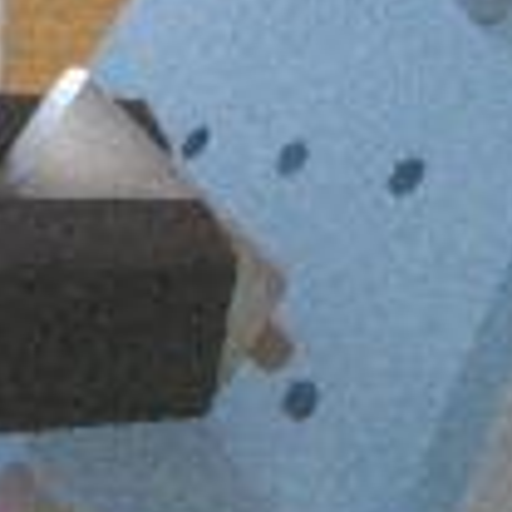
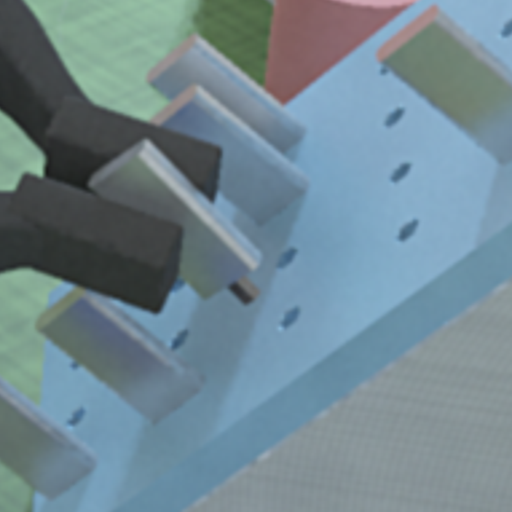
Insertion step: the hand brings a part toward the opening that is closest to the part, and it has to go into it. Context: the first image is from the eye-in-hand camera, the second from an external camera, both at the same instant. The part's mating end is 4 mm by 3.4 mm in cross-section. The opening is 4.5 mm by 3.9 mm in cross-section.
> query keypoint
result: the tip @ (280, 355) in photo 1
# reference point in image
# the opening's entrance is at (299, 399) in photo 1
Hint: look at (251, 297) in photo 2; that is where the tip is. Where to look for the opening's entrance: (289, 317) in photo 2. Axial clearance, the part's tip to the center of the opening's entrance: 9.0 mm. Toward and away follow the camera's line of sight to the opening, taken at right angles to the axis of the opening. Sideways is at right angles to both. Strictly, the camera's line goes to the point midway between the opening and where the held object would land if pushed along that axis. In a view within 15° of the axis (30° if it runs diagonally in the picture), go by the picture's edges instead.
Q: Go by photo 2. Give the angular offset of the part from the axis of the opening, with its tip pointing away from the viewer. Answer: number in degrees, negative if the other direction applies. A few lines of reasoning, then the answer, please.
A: If it were straight, the part would be seen about 65° from end-on
It's seen about 70° from end-on
Its back end leans 70 - 65 = 5° away from the viewer, so its tip points toward the viewer
Answer: -5

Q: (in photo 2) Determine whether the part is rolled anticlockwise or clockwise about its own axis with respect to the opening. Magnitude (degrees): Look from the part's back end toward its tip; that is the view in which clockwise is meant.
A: Unclear from this view: somewhere between 18 degrees clockwise and 16 degrees anticlockwise. A closer look or another angle would help.

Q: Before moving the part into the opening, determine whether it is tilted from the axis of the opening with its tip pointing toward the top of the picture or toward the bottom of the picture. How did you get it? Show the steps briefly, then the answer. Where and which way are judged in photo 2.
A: Tip at (251, 297)
30 mm back along its center line: (118, 164)
If it were straight, that would be at (110, 181)
The difference has a component of 18.8 px toward the top of the picture
At about 6.51 px/mm, that's 18.8 / 6.51 = 2.9 mm
Its back end leans asin(2.9 / 30) = 6° that way, so its tip points toward the bottom of the picture
Answer: Down

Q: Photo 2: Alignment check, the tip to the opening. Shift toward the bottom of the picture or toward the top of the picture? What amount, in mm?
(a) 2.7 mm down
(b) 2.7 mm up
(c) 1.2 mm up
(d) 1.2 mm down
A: c

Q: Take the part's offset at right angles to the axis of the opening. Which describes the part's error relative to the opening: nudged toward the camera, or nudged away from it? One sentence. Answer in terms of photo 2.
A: It's nudged toward the camera.

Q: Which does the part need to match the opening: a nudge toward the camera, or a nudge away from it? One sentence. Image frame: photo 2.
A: It needs a nudge away from the camera.
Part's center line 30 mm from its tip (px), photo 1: (36, 136)
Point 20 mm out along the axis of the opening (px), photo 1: (164, 291)
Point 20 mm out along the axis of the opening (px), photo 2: (196, 241)
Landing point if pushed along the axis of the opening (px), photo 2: (294, 331)
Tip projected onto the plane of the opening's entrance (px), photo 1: (337, 401)
